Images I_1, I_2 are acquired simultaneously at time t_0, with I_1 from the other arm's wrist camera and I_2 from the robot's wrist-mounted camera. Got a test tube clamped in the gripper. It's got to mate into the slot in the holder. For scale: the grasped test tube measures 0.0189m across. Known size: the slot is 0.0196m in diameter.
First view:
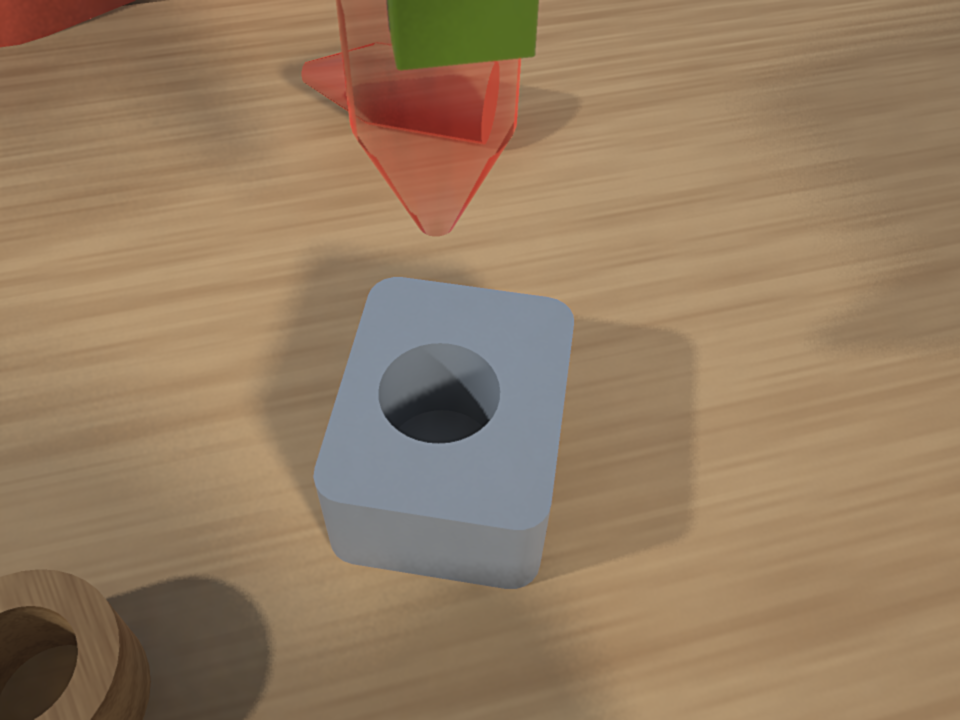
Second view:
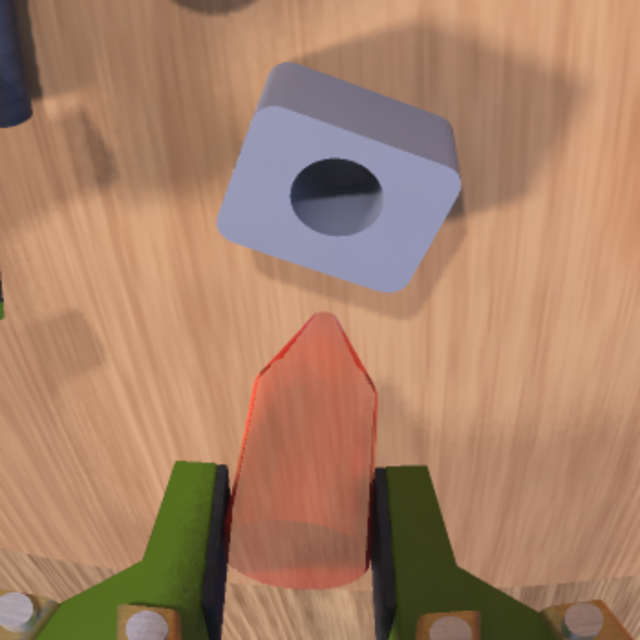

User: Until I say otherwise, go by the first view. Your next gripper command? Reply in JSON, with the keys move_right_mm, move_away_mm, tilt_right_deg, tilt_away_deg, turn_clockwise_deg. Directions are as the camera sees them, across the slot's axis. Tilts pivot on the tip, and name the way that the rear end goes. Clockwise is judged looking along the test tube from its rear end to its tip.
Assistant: {"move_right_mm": -0.1, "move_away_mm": -0.3, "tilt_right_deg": 0, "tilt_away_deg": 0, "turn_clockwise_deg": 0}

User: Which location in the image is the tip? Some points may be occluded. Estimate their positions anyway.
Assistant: (436,223)

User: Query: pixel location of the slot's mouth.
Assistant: (439,391)

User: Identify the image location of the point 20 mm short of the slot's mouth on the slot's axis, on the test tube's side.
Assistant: (437,312)

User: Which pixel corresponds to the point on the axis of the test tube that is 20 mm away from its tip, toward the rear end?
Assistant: (433,92)

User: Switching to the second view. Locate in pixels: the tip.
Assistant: (324,321)

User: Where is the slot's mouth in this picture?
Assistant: (336,198)

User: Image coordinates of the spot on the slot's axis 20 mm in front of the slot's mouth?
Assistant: (329,257)

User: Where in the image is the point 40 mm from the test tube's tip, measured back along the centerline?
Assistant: (299,524)

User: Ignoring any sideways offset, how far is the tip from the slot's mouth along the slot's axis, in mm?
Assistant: 37.4 mm

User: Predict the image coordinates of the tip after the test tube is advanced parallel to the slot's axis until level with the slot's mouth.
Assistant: (338,199)

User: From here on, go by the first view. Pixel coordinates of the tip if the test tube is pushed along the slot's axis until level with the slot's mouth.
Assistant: (440,389)

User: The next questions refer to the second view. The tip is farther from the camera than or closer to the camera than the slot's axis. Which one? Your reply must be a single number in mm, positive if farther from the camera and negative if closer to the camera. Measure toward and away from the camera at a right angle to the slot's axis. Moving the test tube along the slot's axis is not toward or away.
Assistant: 0.2
